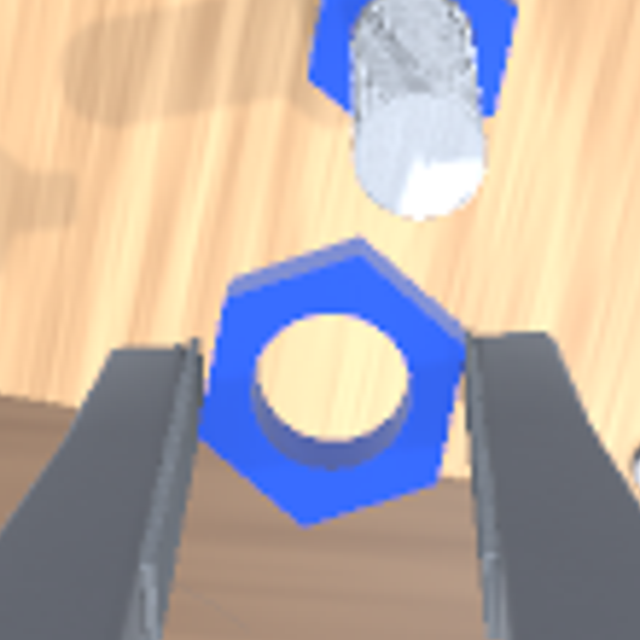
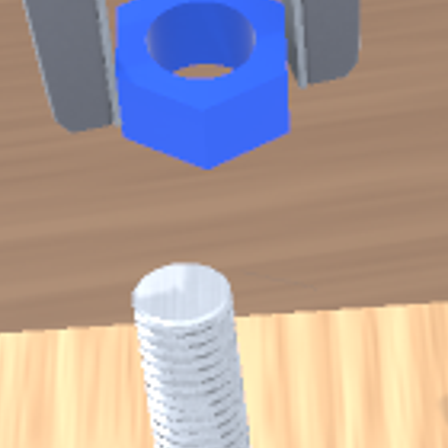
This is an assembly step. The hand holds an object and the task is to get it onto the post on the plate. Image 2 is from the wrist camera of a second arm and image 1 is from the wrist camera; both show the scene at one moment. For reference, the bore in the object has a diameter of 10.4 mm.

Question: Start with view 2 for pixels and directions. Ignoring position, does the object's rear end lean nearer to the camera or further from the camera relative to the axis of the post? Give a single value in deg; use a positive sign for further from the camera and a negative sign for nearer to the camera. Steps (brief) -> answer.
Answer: If it were straight, the object would be seen about 56° from end-on
It's seen about 44° from end-on
Its rear end leans 56 - 44 = 12° nearer to the camera, so its leading end points further from the camera
Final answer: -12

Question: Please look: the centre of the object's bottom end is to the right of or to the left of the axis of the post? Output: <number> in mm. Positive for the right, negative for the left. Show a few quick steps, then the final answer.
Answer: Leading end at (205, 102), post at (181, 291)
Gap along the axis ≈ 14.6 mm
Pushed straight on, it lands at (220, 221)
Its miss has a component of 48.1 px to the right
Scale that way ≈ 10.05 px/mm
Offset = 48.1 / 10.05 = 4.8 mm
Final answer: 4.8

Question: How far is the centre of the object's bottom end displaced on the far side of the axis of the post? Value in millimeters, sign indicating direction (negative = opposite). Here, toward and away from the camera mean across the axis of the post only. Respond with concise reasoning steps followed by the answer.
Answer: View 2: leading end at (205, 102), post at (181, 291)
View 1: leading end at (333, 366), post at (419, 158)
Let g be the gap along the axis, d the offset away from view 2's camera, and s the offset to the right in view 2
s ≈ 4.8 mm
In view 2 it looks 18.0 mm out along the axis: 0.78 g + 0.62 d - 0.01 s = 18.0
In view 1 it looks 13.8 mm out along the axis: 0.32 g + 0.93 d - 0.17 s = 13.8
Solving: g = 14.7 mm, d = 10.7 mm
Final answer: 10.7
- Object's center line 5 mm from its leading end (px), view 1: (332, 381)
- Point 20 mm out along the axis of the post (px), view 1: (425, 257)
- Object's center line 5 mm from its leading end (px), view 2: (203, 65)
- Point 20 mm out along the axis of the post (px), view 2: (157, 124)
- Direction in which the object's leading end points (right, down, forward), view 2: [-0.06, 0.57, 0.82]
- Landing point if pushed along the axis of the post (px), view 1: (336, 287)
